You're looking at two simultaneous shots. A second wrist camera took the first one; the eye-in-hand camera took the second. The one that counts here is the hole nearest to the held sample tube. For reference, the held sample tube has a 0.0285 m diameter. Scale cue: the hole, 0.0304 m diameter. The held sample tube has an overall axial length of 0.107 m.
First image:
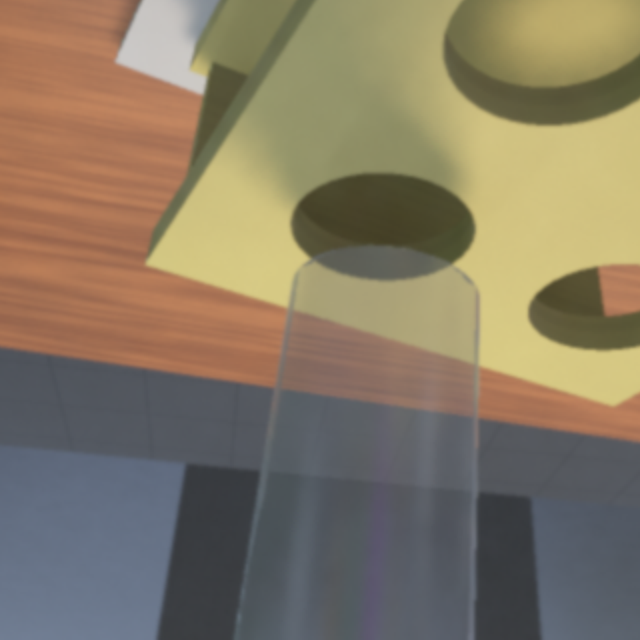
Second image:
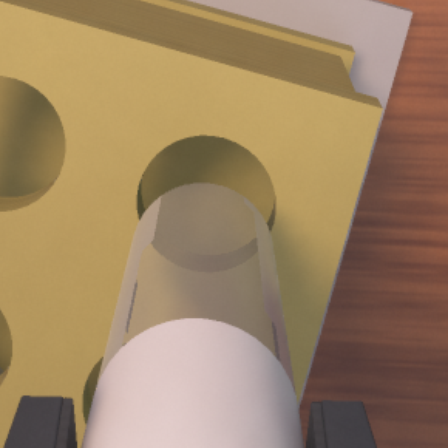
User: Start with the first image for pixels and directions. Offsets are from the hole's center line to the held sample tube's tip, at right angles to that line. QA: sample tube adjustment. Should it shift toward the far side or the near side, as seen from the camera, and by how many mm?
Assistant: Far side, 4 mm
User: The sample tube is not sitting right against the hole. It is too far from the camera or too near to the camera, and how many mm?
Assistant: Too near to the camera, by 4 mm.
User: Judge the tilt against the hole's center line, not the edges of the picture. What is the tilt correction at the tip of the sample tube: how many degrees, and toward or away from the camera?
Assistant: 2.4° away from the camera
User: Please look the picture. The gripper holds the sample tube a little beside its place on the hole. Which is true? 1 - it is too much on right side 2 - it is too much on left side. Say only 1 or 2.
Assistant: 1
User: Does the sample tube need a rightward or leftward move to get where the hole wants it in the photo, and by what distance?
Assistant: Leftward, 1 mm
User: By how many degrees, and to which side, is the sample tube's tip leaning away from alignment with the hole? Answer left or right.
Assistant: 3.0 degrees, right
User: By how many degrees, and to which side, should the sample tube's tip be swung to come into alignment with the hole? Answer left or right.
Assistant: 3.0 degrees, left
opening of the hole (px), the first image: (382, 230)
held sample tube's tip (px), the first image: (385, 290)
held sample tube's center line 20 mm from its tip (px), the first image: (374, 417)
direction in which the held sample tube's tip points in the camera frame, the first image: [0.10, -0.79, 0.60]
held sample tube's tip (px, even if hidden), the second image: (202, 252)
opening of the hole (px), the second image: (206, 204)
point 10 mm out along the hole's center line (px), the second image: (203, 225)
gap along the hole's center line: 14 mm
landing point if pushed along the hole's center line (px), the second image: (206, 221)
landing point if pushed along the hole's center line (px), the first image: (387, 217)
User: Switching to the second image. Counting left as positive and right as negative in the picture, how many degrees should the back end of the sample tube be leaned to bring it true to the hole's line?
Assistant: 2.0°
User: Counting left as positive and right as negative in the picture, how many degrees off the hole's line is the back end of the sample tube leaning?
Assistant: -2.0°
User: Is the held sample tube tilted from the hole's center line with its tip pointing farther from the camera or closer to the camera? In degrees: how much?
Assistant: 3.2° farther
